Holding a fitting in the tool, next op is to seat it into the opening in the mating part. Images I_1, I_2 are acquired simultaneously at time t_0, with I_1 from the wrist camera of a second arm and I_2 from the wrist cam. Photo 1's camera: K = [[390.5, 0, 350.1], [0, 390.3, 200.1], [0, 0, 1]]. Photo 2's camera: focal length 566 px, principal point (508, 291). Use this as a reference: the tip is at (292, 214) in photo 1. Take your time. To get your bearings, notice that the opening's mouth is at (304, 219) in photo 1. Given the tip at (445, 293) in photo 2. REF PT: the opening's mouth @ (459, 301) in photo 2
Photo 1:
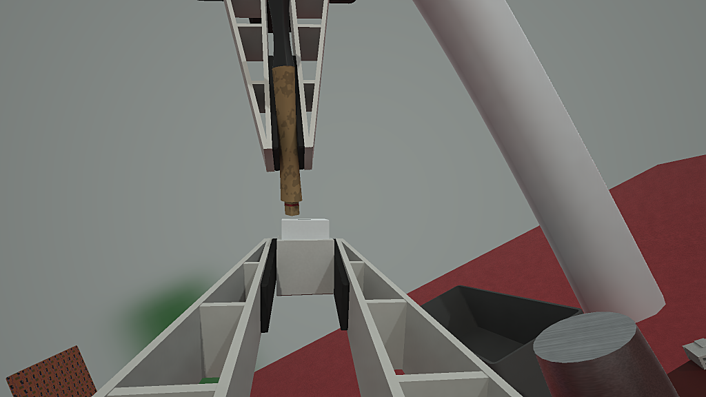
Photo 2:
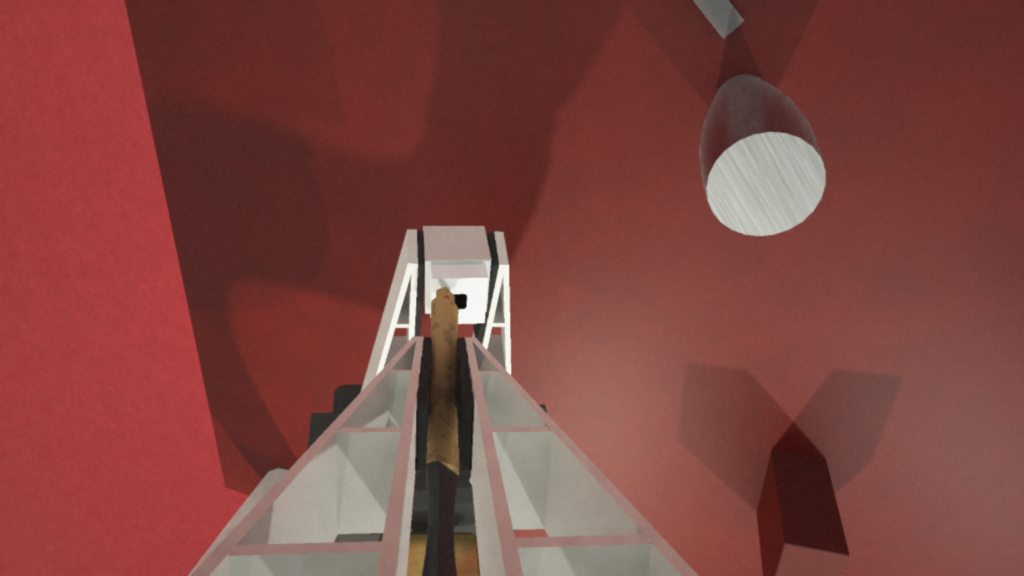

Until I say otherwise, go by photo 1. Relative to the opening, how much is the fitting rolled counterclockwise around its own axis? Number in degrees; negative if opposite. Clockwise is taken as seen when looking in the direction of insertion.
+30
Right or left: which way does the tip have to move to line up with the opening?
Right
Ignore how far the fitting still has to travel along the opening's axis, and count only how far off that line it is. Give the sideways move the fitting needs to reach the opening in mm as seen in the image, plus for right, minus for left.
+4 mm
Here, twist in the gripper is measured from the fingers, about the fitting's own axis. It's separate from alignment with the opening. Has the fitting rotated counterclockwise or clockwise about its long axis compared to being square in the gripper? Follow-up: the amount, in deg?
30 degrees counterclockwise
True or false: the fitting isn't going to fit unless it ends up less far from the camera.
True
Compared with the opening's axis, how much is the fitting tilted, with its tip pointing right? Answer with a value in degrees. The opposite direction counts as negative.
+4
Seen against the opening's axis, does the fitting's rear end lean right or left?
Left
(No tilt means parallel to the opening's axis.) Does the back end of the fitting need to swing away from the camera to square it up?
Yes
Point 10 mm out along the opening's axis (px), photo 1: (304, 190)
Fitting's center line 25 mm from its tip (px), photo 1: (287, 143)
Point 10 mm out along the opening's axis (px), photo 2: (462, 326)
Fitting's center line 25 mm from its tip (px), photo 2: (443, 371)
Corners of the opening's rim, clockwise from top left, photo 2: (451, 294), (467, 293), (466, 309), (451, 309)
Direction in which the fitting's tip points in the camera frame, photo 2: [-0.06, -0.76, 0.65]
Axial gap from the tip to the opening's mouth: 2 mm
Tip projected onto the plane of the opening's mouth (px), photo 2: (444, 289)
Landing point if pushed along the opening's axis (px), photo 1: (292, 219)
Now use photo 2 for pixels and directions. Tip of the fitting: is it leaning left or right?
Right.
